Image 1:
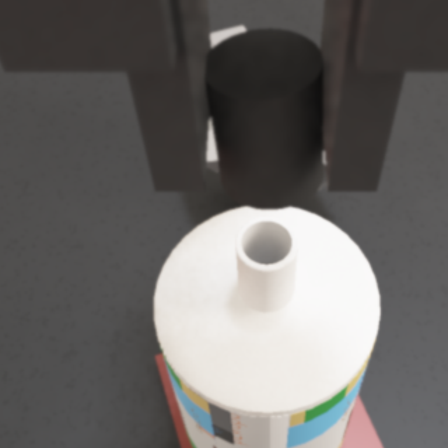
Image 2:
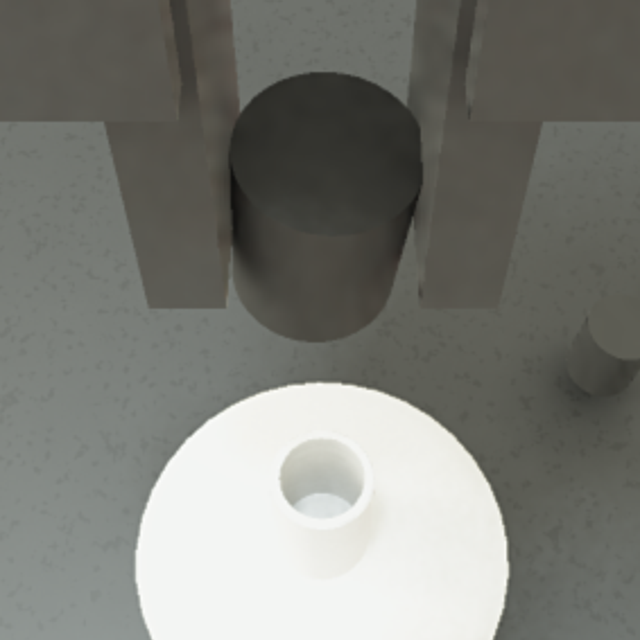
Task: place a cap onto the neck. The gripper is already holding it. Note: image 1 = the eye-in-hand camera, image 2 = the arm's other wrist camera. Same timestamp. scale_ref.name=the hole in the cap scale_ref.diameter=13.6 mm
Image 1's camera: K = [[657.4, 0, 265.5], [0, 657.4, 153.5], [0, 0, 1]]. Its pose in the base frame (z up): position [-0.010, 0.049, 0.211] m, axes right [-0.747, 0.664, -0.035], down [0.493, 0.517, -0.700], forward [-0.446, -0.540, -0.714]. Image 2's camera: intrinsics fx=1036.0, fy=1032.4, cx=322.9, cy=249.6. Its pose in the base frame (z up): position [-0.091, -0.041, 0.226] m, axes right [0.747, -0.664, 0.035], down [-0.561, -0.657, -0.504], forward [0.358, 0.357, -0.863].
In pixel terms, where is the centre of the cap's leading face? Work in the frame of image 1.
(272, 173)
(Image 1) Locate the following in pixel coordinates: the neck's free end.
(266, 242)
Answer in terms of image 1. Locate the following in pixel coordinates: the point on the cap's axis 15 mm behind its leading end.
(265, 98)
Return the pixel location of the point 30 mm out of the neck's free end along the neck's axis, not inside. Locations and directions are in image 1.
(266, 148)
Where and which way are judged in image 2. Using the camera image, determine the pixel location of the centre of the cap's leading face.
(313, 269)
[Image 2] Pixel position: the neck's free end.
(322, 477)
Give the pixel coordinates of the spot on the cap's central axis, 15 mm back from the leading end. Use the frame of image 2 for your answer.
(323, 190)
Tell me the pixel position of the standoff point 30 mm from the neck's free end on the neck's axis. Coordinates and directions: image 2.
(321, 355)
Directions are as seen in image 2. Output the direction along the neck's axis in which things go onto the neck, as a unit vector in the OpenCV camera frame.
[0.00, 0.58, 0.81]
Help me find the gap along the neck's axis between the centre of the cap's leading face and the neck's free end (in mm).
33
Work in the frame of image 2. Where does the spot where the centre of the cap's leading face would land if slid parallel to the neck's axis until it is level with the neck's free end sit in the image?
(315, 418)
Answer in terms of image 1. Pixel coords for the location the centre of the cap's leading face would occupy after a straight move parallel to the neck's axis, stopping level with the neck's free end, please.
(271, 276)
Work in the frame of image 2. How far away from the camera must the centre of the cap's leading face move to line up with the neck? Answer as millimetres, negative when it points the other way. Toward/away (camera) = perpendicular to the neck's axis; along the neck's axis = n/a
-8
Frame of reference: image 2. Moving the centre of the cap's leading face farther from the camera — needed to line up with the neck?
no
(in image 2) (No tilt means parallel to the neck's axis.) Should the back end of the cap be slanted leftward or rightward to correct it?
It should be slanted leftward.
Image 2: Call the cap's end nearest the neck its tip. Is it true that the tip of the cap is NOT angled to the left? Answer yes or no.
no
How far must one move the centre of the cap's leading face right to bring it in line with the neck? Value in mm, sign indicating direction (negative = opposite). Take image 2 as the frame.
1
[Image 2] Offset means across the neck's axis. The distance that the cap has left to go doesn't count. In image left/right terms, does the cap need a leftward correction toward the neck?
No
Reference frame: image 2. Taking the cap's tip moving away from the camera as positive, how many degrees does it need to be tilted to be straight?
-7°
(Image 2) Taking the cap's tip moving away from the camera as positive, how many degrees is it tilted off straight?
7°
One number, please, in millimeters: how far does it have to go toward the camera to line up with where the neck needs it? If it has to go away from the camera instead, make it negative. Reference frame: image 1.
-8 mm
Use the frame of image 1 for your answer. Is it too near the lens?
Yes
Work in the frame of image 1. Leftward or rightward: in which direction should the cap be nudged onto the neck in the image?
Leftward
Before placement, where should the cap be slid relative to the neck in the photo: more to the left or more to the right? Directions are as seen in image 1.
It should be slid more to the left.
